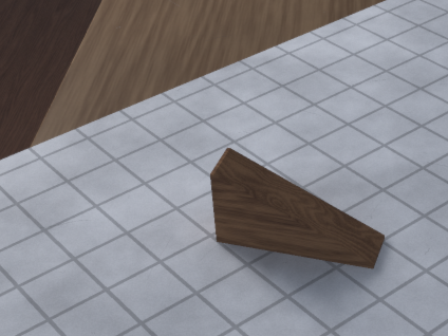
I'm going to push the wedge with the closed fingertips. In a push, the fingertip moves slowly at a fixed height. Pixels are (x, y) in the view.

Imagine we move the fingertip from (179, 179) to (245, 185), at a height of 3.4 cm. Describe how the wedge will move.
It slides along with almost no turn.
